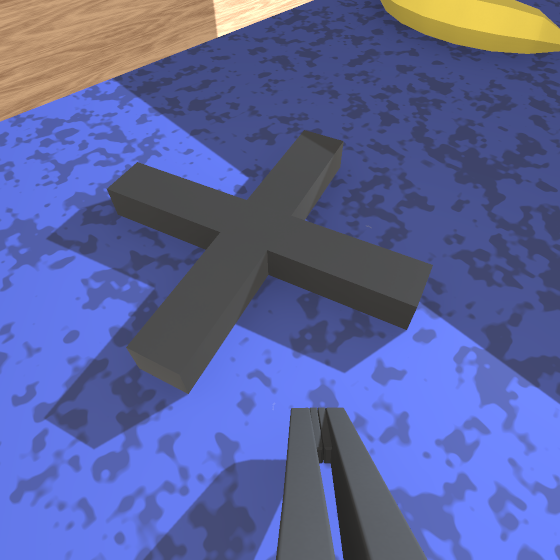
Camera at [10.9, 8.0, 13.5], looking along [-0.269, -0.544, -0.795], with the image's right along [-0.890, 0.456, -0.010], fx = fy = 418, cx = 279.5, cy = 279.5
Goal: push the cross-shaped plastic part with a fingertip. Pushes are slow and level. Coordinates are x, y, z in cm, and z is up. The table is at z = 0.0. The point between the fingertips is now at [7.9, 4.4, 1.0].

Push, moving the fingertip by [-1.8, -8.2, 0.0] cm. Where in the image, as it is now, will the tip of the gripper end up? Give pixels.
[257, 223]

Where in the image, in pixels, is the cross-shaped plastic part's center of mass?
[257, 236]

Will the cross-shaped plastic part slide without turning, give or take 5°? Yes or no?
Yes
